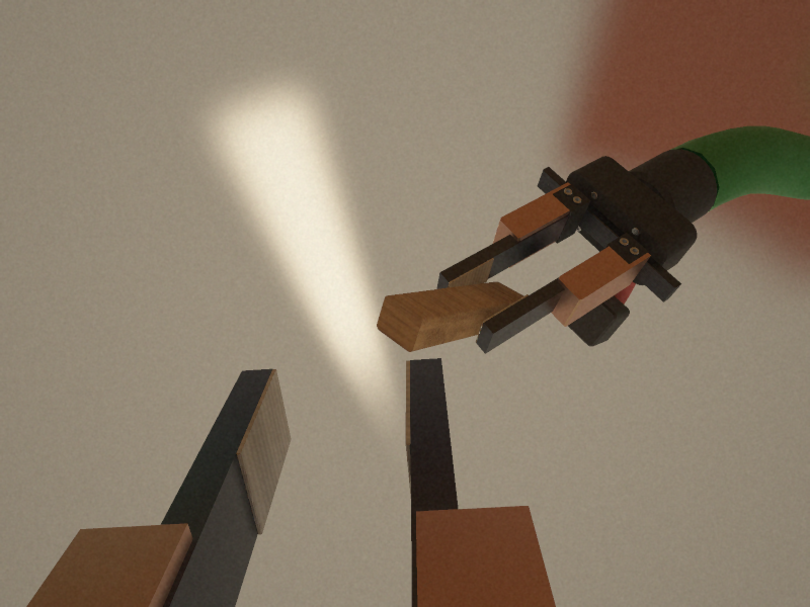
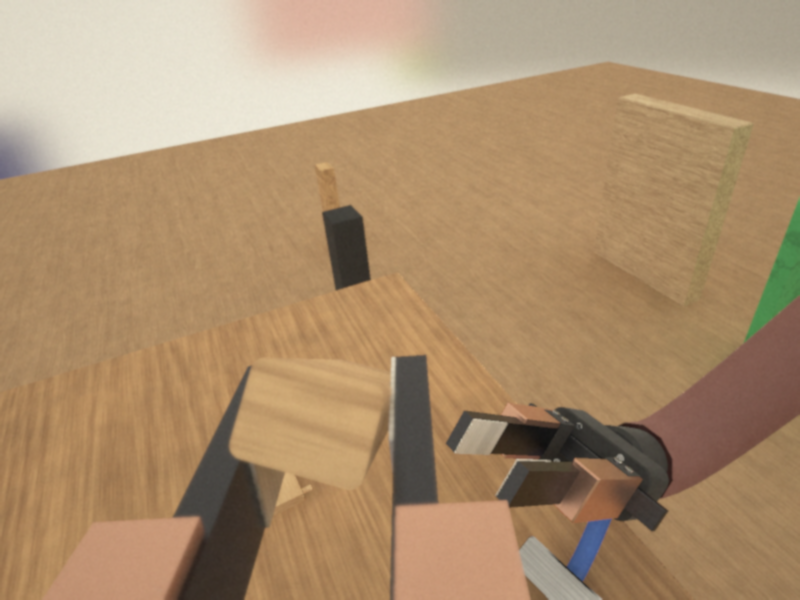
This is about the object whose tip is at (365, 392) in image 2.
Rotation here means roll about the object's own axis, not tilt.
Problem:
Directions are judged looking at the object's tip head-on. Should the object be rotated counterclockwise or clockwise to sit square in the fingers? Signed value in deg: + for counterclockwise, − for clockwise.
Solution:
-18

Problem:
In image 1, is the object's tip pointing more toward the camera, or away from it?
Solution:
toward

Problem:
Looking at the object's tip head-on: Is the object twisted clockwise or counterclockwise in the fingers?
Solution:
counterclockwise

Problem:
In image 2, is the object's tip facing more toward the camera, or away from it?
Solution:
away
